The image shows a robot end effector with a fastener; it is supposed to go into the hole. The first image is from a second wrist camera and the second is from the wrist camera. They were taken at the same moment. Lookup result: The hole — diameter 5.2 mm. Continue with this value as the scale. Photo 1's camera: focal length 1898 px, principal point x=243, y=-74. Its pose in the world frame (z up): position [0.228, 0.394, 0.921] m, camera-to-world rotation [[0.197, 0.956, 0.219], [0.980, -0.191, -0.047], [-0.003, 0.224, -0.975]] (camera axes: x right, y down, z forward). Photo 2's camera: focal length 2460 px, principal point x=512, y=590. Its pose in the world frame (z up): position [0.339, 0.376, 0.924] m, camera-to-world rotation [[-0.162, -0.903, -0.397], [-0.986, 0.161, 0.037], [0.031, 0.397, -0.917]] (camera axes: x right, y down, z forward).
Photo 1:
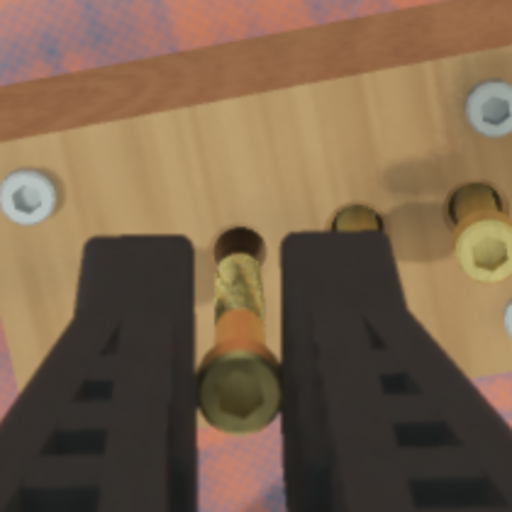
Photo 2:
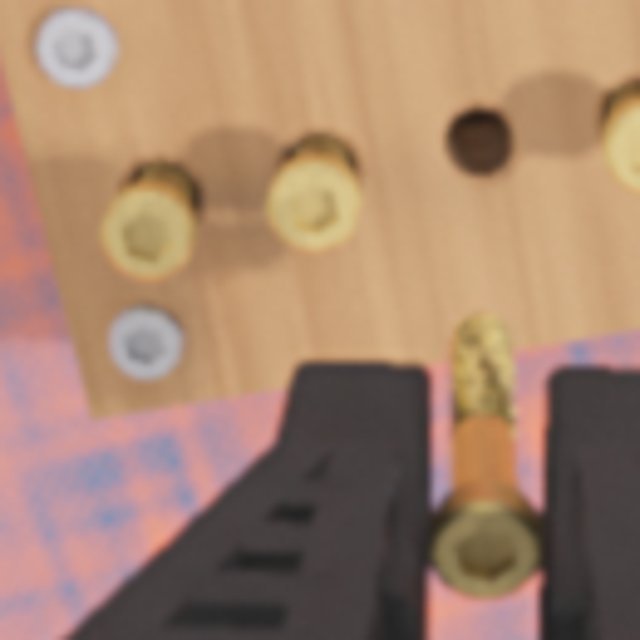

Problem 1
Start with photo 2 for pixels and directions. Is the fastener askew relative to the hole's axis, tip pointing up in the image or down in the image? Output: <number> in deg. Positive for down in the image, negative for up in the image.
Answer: -7

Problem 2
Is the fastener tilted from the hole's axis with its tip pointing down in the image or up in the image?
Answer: up

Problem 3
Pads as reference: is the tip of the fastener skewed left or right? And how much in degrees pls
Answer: 1° left

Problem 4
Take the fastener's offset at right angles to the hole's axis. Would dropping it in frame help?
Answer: No

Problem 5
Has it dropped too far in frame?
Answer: Yes

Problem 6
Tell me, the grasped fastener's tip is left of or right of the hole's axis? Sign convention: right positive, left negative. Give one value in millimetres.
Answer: -0.3
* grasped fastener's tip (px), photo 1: x=239, y=276
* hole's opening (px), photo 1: x=240, y=254
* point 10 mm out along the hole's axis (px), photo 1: x=239, y=297
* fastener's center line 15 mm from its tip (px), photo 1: x=239, y=333
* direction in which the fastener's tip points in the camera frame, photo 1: [0.00, -0.11, 0.99]
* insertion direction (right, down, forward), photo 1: [0.00, -0.22, 0.97]
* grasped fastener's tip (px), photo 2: x=481, y=340
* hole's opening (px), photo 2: x=479, y=144
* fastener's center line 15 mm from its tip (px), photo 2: x=483, y=445
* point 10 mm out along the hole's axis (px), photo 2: x=482, y=178
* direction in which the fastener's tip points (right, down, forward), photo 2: [-0.02, -0.50, 0.86]
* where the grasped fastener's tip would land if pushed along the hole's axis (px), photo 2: x=475, y=246
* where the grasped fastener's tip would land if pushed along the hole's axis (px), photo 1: x=240, y=181
